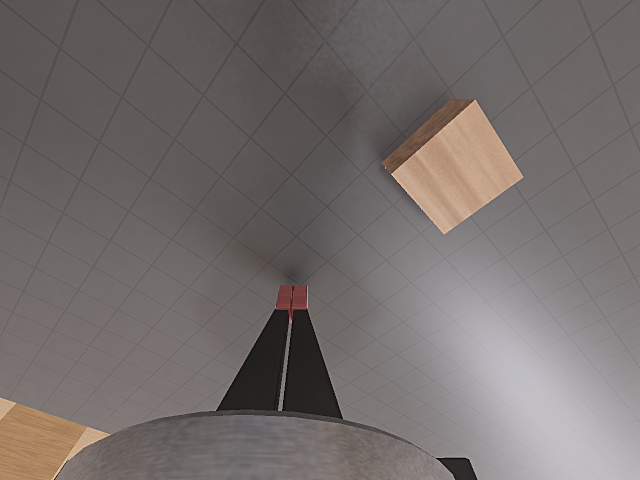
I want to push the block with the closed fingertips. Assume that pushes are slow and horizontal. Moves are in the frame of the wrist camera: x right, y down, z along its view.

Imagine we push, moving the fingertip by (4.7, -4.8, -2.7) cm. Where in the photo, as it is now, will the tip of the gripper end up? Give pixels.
(418, 172)

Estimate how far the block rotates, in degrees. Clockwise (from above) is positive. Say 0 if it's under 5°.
15
